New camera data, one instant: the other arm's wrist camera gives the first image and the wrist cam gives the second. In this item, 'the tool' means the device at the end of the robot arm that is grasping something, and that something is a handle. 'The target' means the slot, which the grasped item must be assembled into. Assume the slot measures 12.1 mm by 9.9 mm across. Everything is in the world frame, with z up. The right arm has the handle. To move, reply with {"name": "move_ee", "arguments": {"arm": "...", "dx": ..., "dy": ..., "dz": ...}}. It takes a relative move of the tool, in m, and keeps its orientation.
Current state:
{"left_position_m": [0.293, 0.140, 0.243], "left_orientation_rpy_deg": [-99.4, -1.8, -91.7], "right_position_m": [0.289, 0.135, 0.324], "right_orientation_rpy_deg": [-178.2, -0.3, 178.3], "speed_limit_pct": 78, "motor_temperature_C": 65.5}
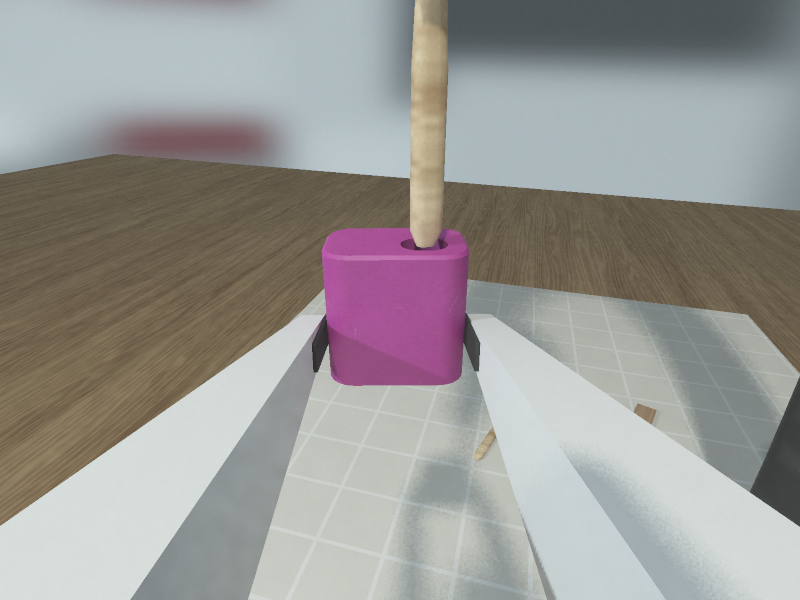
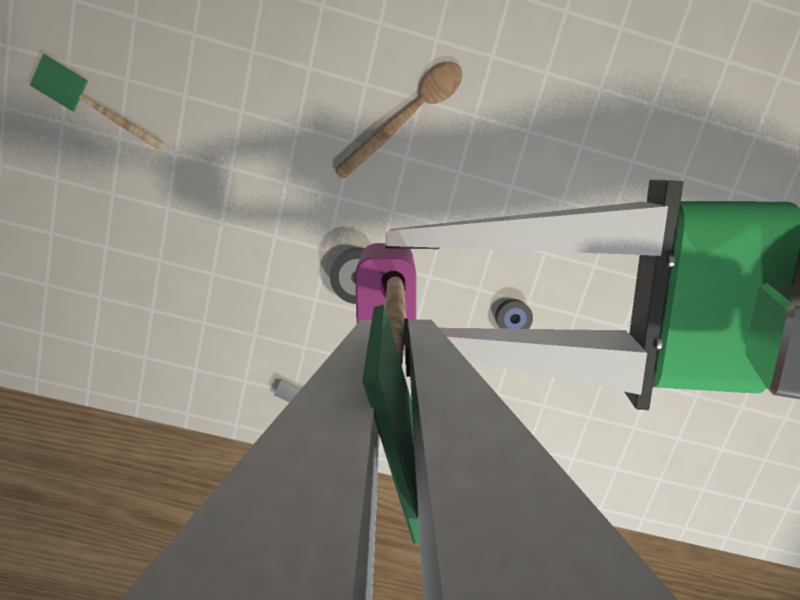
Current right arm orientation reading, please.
[-178.2, -0.3, 178.3]
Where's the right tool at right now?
[0.289, 0.135, 0.324]
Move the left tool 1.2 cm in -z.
{"name": "move_ee", "arguments": {"arm": "left", "dx": 0.000, "dy": 0.000, "dz": -0.012}}
